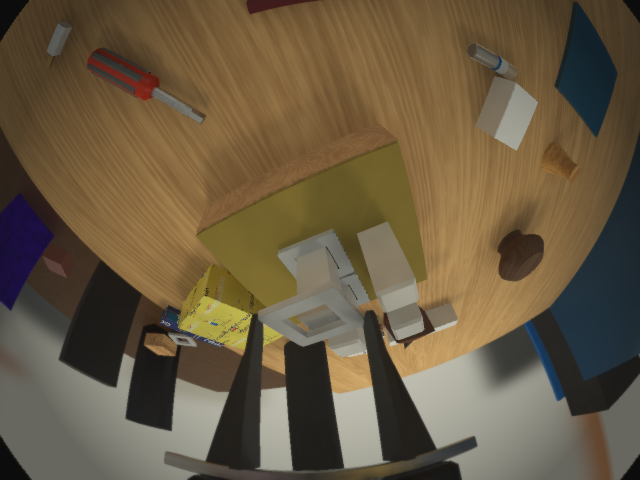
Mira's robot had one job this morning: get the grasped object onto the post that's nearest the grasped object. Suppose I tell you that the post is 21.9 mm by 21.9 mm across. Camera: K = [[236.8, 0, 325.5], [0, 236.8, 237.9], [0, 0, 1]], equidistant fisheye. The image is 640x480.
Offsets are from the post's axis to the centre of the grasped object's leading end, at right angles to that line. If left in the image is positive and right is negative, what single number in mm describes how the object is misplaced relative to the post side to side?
+4.7 mm

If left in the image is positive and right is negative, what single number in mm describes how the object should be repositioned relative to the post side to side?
-4.7 mm

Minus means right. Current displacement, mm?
4.7 mm

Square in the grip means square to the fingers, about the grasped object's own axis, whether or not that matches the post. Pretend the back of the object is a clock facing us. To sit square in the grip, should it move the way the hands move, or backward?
It should move the way the hands move, 30°.

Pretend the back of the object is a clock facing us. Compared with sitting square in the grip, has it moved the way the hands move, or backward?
It has moved backward, 30°.

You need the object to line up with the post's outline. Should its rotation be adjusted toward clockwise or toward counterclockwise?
It should be adjusted toward clockwise.

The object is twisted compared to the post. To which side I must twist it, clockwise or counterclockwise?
Clockwise

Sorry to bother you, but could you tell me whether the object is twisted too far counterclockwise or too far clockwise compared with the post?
Counterclockwise

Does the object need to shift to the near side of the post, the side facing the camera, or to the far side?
far

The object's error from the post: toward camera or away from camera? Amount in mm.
Toward camera, 13.7 mm.

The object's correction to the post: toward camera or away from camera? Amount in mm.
Away from camera, 13.7 mm.

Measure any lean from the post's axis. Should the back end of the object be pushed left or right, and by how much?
Left, 2°
